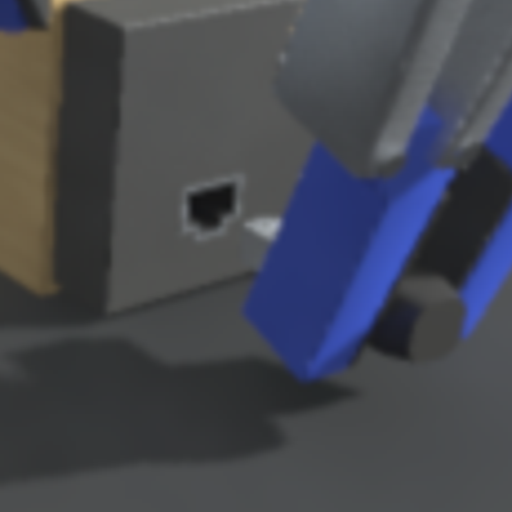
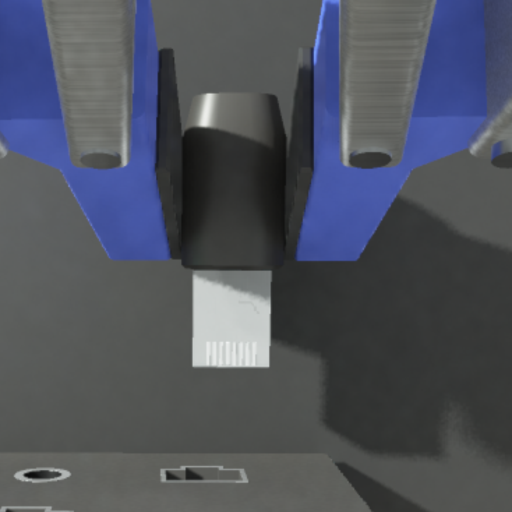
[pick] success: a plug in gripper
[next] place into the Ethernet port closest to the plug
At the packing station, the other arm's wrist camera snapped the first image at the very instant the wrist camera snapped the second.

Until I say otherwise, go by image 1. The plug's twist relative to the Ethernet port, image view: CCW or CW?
CW

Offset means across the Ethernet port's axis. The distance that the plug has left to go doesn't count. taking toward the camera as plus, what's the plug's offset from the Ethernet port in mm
+4.2 mm

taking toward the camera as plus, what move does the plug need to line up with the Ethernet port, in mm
-4.2 mm
